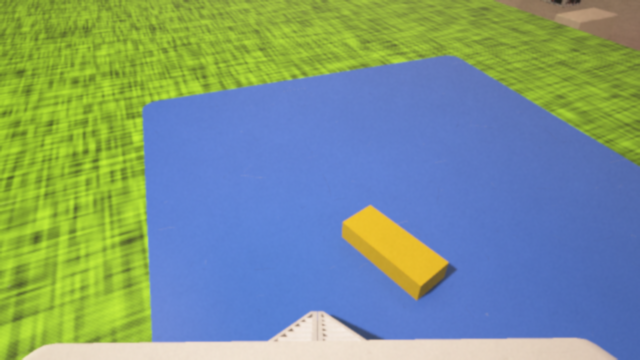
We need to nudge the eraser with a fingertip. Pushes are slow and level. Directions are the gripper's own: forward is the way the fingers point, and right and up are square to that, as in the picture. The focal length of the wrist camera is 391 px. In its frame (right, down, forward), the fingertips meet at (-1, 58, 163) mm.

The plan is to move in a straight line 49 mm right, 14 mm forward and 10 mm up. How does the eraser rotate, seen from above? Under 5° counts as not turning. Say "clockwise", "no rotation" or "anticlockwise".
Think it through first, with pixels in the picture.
The push goes from (317, 318) to (424, 282).
In the picture, it goes mostly right.
The center of mass is at (391, 248).
The push's line passes below the center of mass.
Pushing right, below the center of mass, turns it counterclockwise.
Answer: anticlockwise
